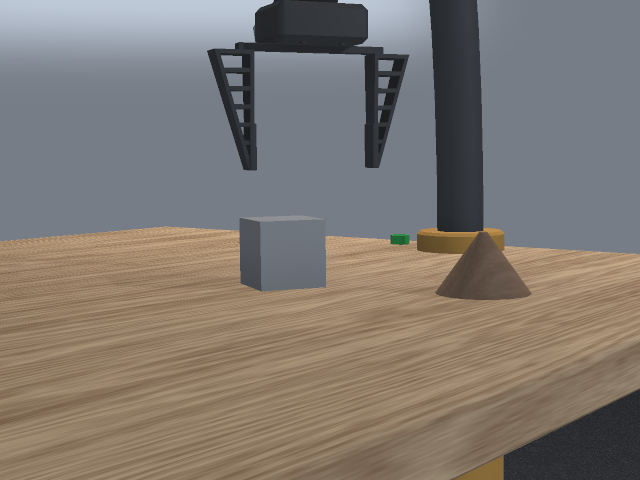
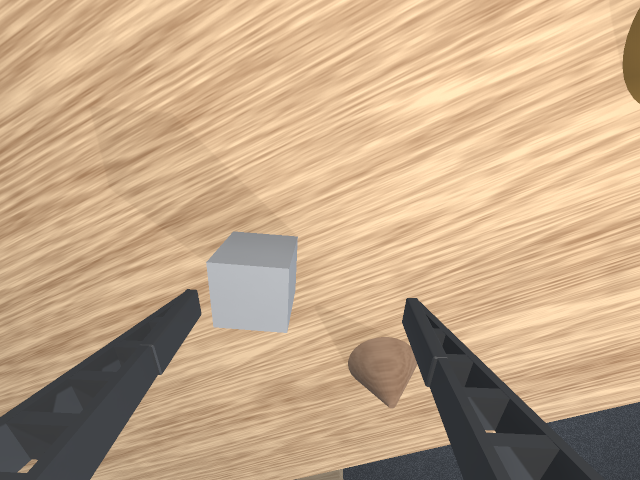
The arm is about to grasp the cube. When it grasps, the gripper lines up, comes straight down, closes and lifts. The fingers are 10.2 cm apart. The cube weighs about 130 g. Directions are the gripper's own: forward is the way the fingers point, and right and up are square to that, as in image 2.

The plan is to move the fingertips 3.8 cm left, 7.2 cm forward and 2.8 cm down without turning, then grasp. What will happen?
It's held firmly, and lifts cleanly.

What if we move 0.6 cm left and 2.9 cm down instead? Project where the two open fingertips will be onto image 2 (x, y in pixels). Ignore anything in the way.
(196, 345) and (383, 353)

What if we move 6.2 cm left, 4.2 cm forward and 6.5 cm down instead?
(156, 335) and (292, 341)

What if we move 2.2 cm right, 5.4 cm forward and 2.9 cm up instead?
(264, 214) and (424, 220)

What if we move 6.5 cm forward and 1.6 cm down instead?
(241, 266) and (377, 271)

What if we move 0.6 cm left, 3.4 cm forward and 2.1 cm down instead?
(218, 295) and (375, 301)

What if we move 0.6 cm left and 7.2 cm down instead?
(209, 398) and (376, 406)

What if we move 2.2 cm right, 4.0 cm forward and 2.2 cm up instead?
(258, 233) and (428, 239)

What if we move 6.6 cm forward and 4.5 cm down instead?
(245, 297) and (373, 302)
